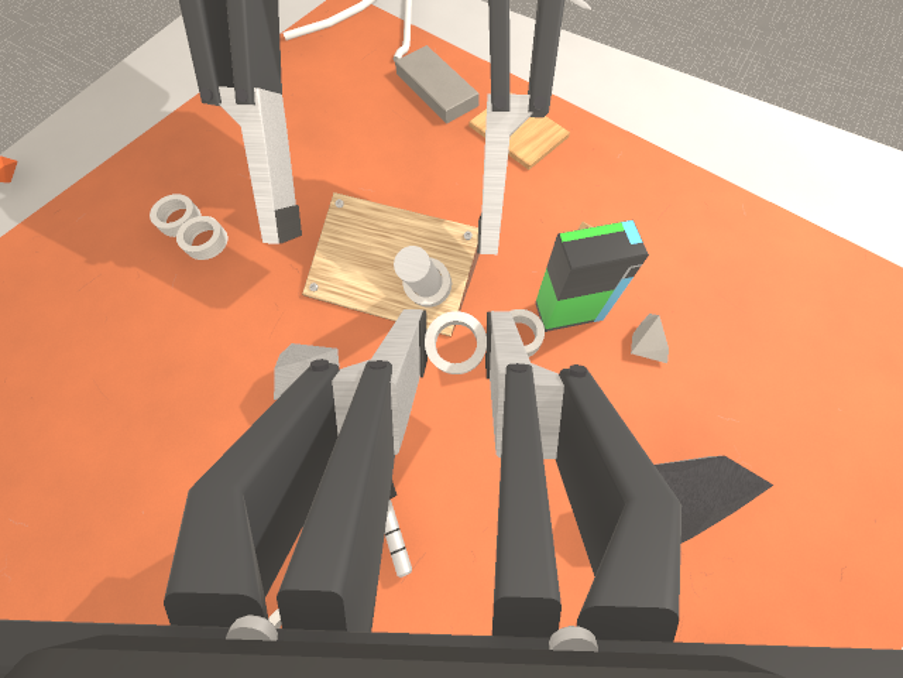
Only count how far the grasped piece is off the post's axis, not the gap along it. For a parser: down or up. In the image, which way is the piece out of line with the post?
down
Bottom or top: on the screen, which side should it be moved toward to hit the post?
top
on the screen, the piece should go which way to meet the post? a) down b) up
b
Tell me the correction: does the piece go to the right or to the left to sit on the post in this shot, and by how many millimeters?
To the left, 19 millimeters
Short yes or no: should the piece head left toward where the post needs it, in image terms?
Yes
